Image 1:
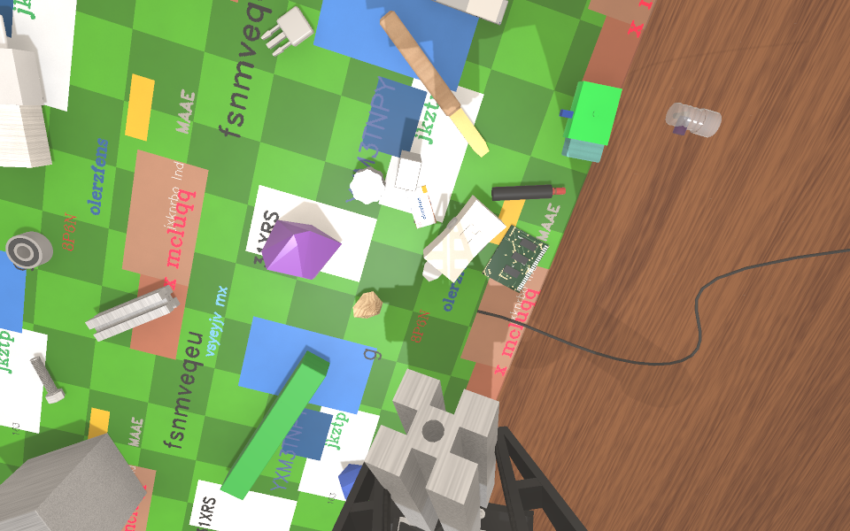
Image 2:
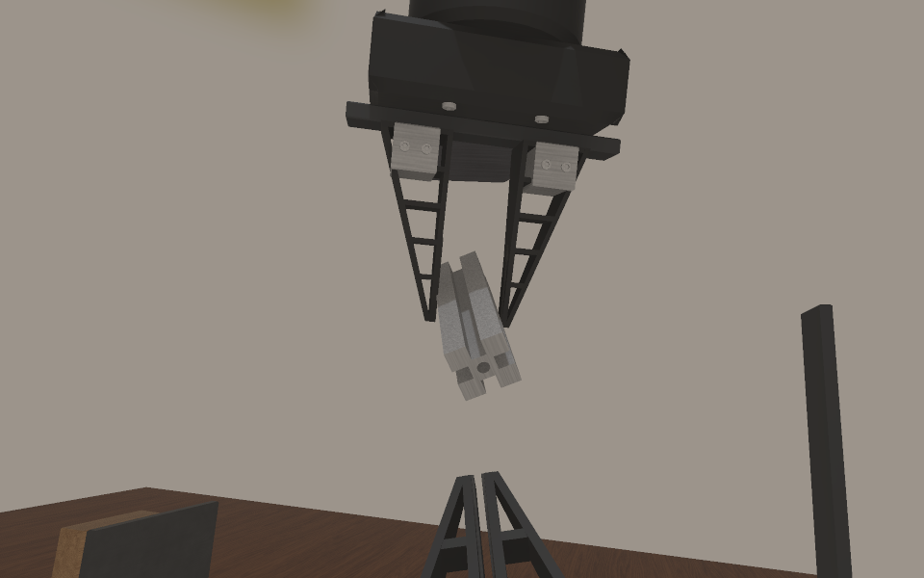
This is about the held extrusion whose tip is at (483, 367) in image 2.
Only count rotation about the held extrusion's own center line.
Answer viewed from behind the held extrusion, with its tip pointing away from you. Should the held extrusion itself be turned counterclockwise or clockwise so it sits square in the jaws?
counterclockwise
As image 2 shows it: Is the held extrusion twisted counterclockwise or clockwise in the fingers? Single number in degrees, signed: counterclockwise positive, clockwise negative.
29.2
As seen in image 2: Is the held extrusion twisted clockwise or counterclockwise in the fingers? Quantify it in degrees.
counterclockwise, 29.2°
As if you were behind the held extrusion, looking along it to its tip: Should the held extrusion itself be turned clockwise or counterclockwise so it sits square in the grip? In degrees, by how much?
counterclockwise, 29.2°
